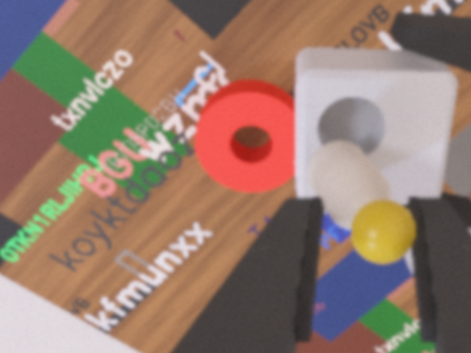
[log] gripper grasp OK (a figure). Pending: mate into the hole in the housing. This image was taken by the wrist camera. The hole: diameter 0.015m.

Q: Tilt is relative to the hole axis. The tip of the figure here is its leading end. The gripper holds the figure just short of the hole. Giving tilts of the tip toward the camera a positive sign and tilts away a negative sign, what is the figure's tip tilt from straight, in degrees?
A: +3°
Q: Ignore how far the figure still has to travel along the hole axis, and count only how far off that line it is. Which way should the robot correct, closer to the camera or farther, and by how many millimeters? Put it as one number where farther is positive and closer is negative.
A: -7.5 mm
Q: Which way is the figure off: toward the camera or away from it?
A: Away from the camera, 7.5 mm.
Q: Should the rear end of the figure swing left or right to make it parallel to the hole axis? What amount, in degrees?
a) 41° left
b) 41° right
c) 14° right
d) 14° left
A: d
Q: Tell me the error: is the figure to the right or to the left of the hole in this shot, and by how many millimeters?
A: To the left, 5.3 millimeters
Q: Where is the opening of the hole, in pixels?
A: [351, 129]
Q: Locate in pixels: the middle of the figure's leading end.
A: [335, 167]
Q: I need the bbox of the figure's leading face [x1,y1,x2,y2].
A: [308, 141, 361, 192]
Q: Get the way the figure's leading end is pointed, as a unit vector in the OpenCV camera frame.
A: [-0.37, -0.50, 0.79]
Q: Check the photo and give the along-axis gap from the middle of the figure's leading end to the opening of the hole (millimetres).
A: 1.7
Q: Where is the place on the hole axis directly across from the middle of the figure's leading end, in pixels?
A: [352, 132]
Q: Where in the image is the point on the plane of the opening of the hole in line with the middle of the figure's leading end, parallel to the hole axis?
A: [334, 164]
